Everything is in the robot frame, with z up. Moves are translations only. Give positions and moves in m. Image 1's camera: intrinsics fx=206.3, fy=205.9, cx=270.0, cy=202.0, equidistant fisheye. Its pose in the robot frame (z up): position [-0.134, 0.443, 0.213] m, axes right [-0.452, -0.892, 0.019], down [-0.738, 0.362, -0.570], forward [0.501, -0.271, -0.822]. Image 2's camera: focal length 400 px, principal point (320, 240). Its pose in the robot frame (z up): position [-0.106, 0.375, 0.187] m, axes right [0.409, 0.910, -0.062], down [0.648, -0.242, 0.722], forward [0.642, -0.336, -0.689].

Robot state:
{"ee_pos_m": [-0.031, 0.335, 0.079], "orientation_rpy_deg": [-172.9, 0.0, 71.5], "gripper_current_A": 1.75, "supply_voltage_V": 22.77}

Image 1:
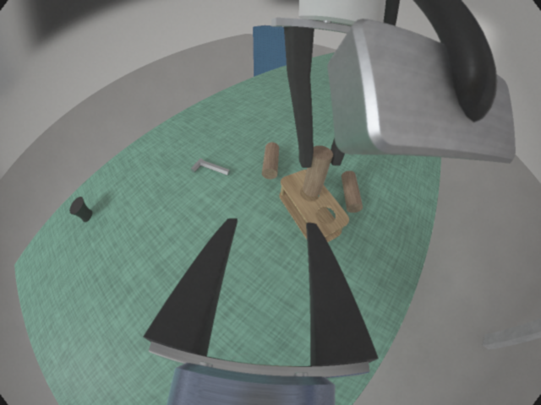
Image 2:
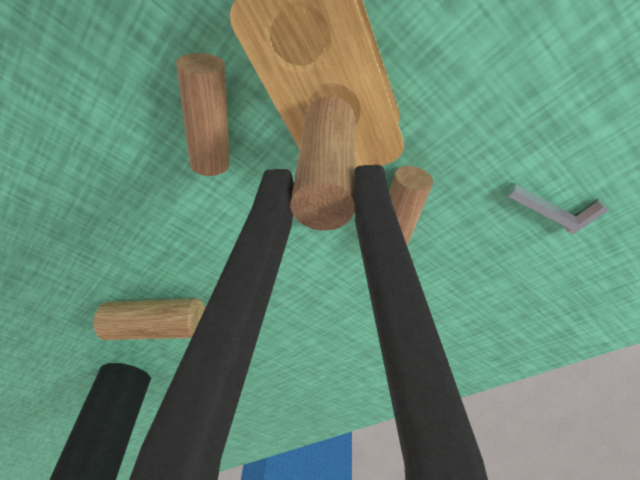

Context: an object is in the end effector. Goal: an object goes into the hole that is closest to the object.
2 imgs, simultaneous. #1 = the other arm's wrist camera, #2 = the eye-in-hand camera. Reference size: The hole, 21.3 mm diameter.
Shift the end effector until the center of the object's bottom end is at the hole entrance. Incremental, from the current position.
[0.000, 0.000, -0.007]
